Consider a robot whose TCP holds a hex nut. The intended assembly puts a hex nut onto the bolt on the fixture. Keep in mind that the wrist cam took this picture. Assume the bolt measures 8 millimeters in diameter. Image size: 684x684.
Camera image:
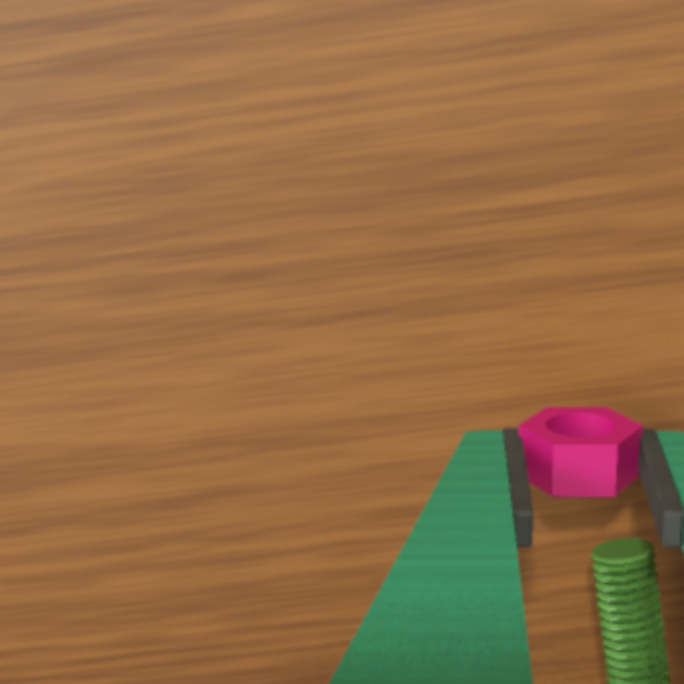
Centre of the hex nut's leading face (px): [578, 477]
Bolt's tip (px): [622, 548]
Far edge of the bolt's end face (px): [620, 537]
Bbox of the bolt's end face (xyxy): [591, 536, 653, 560]
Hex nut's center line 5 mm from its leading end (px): [580, 439]
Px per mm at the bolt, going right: 8.2
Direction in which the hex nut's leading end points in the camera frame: [0.00, 0.93, 0.36]
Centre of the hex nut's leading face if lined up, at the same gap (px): [612, 472]
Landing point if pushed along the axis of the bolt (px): [588, 553]

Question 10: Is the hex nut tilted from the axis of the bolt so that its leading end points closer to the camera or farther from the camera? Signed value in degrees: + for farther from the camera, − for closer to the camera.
4

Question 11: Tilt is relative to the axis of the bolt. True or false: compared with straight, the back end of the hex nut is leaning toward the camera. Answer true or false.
true

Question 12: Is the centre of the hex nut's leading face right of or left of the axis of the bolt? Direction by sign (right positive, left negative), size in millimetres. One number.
-4.1
